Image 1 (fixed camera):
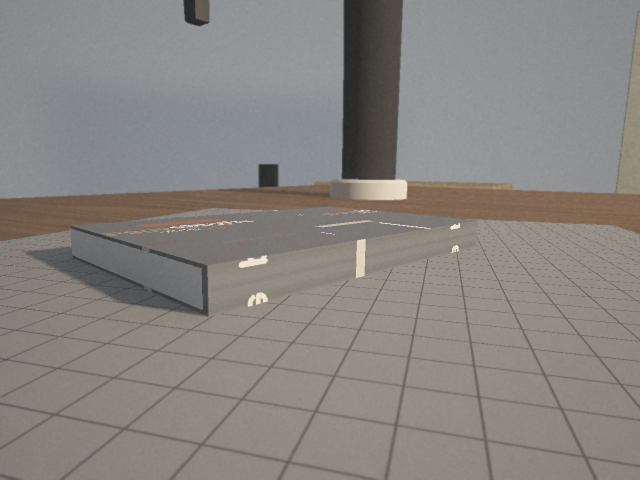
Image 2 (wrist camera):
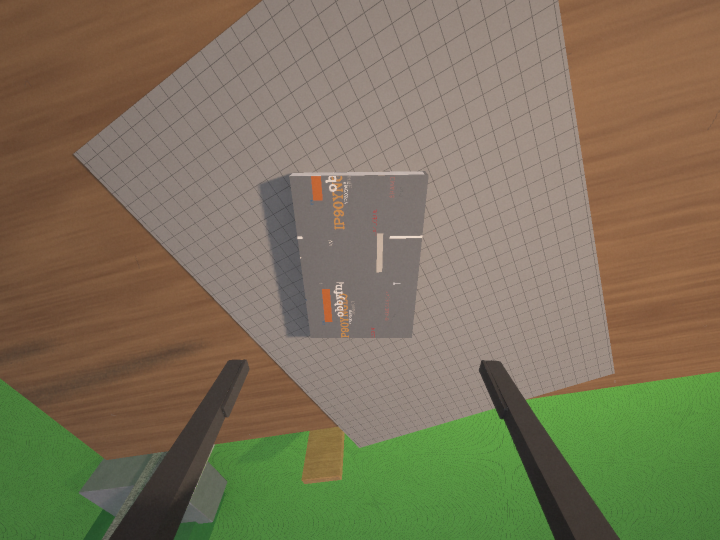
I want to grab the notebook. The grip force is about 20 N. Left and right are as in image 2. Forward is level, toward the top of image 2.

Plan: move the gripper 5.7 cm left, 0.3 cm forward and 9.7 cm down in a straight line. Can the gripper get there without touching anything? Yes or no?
No
